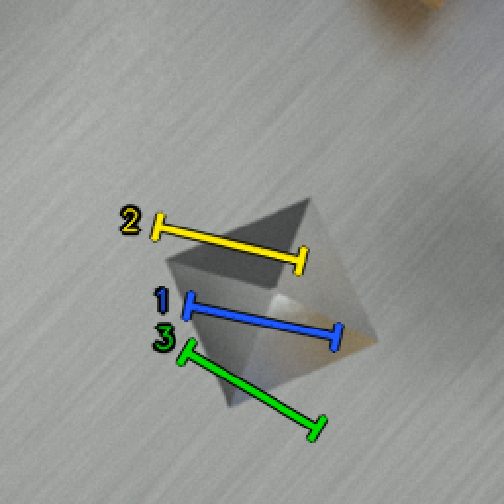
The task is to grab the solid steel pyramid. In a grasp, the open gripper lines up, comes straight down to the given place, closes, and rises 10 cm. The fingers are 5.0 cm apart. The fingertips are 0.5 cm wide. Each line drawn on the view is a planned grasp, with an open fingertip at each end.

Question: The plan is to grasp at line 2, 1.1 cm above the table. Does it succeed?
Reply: No.
